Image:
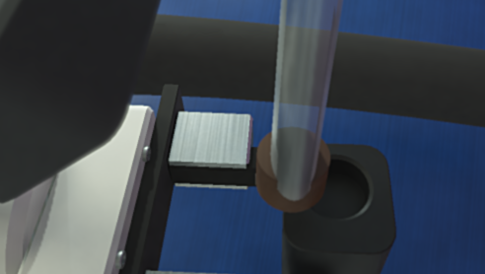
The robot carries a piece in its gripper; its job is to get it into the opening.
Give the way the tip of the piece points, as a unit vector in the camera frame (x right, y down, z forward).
[-0.05, 0.77, 0.64]
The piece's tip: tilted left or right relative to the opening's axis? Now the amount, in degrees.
Left, 1.6°
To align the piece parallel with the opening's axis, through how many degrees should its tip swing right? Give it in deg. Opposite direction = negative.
1.6
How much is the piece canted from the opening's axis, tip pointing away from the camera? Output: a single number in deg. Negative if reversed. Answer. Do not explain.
-8.7
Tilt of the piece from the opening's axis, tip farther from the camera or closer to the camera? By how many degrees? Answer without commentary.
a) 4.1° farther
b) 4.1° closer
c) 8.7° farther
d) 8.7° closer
d
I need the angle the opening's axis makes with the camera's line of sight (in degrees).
28.6°
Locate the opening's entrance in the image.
(336,185)
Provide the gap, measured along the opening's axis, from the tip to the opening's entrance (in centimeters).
1.10 cm
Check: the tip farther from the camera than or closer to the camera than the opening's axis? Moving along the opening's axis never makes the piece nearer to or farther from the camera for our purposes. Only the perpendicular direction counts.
Closer
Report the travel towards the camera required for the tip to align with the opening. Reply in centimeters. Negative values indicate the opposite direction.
-0.72
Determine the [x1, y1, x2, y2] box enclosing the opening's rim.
[304, 157, 369, 217]
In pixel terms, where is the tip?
(290,183)
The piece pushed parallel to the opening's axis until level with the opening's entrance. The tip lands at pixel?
(289,202)
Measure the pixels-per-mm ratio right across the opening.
3.5
